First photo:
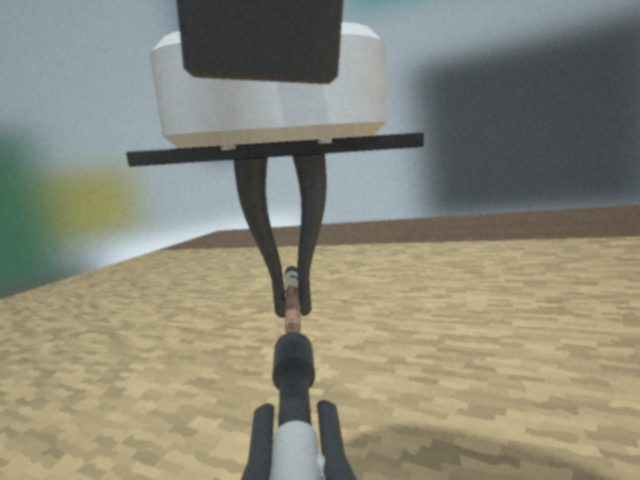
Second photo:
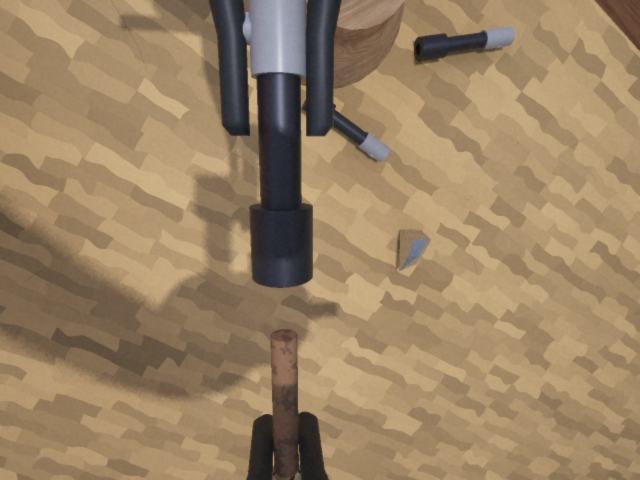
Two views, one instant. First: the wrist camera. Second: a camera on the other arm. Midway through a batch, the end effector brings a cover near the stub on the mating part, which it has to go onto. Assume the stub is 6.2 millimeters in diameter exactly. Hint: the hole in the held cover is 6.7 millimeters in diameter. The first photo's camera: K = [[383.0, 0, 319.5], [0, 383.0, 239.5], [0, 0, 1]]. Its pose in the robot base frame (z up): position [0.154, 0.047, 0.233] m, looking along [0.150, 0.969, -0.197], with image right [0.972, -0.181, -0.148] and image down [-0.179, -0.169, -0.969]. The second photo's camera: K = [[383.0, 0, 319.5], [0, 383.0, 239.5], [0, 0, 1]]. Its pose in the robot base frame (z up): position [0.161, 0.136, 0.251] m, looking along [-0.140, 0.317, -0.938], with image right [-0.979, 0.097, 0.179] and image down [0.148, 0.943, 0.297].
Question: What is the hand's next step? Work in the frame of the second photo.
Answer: It's lined up and straight, so guide it straight on.

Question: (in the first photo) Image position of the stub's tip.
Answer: [292, 329]

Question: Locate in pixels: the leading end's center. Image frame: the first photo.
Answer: [293, 348]

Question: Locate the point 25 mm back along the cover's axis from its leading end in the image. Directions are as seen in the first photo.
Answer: [294, 396]

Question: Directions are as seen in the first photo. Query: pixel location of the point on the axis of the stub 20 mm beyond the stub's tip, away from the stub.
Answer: [293, 358]

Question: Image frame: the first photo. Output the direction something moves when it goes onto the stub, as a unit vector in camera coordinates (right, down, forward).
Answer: [-0.08, -0.26, 0.96]

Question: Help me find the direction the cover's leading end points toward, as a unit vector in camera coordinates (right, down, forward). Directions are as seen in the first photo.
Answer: [-0.08, -0.26, 0.96]

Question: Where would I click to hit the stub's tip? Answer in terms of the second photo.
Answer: [283, 335]

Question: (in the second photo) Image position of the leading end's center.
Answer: [282, 277]

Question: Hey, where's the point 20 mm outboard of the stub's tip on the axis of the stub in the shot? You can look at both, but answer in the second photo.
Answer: [282, 250]

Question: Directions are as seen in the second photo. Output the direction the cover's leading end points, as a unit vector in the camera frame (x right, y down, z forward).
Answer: [0.00, 0.97, 0.23]

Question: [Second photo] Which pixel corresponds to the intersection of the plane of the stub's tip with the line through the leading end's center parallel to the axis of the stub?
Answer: [283, 335]

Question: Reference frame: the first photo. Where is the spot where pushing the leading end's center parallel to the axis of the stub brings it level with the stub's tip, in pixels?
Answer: [292, 329]
